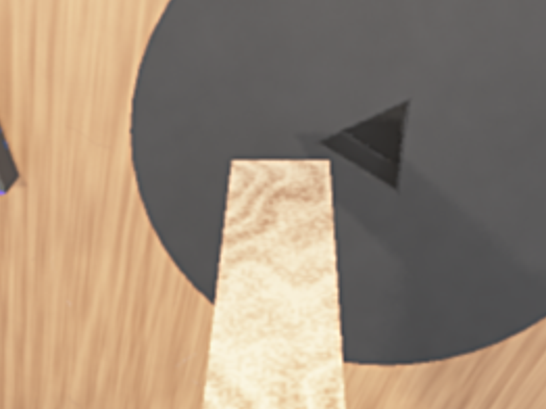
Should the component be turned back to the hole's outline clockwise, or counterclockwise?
counterclockwise
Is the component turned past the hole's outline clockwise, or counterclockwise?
clockwise
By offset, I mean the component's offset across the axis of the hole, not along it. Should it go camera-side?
No.
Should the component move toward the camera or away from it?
away
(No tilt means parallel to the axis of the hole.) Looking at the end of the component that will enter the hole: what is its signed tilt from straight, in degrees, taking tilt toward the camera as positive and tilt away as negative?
2°
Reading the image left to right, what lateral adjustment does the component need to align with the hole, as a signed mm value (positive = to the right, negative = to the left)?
+27.1 mm
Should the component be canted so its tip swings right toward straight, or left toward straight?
Right
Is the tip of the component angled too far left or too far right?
Too far left
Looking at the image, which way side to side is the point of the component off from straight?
Left
